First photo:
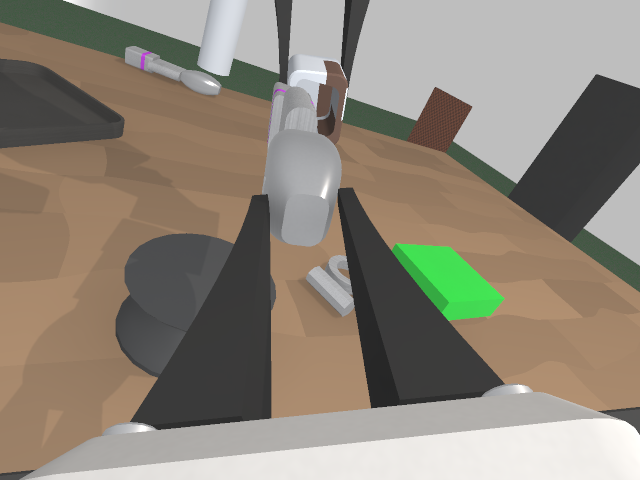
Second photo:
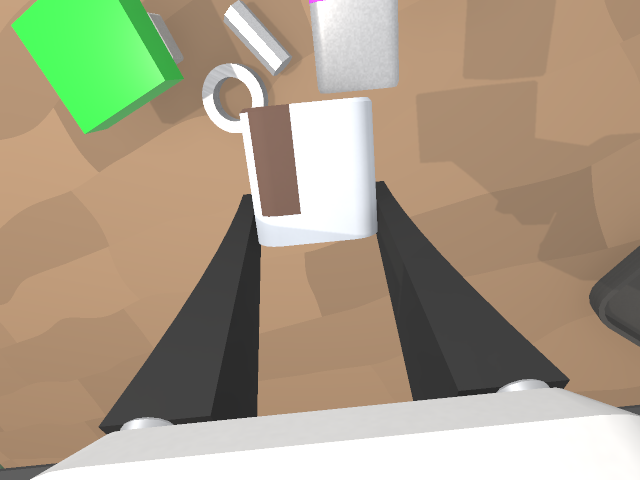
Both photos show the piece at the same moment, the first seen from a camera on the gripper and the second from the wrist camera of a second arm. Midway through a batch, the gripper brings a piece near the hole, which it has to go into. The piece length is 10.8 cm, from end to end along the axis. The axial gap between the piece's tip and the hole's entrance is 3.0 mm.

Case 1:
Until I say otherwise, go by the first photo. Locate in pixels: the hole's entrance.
[315, 111]
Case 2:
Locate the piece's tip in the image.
[289, 112]
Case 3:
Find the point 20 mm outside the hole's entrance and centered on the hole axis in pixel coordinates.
[318, 127]
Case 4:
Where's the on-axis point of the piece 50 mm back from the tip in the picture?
[294, 145]
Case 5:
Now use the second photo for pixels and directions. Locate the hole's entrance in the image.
[305, 104]
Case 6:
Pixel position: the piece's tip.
[355, 86]
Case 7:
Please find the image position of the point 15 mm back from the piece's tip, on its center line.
[351, 16]
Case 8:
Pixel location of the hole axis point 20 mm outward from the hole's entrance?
[296, 12]
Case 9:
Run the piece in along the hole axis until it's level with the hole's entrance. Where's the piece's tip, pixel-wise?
[356, 99]
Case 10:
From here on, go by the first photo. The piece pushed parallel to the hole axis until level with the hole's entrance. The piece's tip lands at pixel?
[289, 110]
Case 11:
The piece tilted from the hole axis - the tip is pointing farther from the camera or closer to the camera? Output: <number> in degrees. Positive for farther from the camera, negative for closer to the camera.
7
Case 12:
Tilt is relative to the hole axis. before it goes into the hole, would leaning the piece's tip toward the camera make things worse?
no
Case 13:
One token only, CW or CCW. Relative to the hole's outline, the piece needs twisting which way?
CCW
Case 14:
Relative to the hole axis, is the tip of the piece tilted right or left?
left
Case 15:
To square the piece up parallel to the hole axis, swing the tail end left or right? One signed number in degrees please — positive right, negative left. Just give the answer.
-2
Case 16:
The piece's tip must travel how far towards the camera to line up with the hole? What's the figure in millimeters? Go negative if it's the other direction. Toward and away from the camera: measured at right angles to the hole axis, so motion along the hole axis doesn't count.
-1.8
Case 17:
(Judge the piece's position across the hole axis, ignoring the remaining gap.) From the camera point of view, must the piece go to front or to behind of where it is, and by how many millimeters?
To behind, 1.8 mm
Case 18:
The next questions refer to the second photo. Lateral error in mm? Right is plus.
12.8 mm
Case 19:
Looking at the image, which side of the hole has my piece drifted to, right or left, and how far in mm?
Right, 12.8 mm
